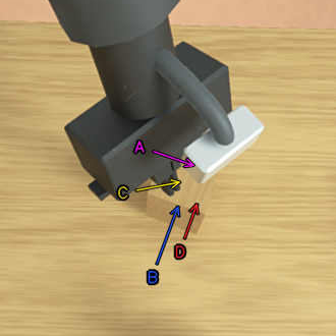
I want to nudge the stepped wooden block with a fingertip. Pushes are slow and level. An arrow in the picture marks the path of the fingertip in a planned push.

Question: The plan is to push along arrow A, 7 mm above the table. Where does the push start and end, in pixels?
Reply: From (153, 151) to (193, 165)

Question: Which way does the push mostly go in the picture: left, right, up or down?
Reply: right

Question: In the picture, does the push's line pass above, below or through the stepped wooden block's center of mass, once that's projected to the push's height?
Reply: Above it

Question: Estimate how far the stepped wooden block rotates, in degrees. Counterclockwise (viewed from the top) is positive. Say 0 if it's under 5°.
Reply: -31
